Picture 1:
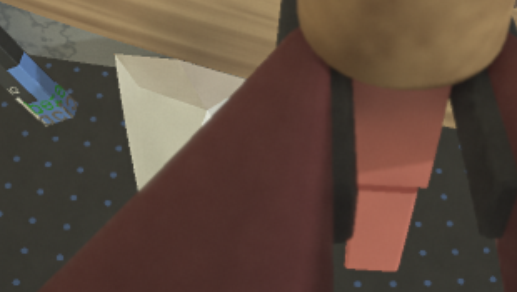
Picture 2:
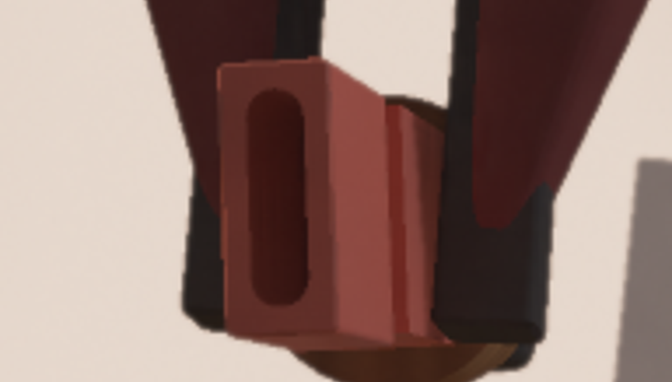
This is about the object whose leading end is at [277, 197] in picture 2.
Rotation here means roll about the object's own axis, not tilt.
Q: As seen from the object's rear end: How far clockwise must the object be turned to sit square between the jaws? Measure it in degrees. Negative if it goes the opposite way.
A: -5.1
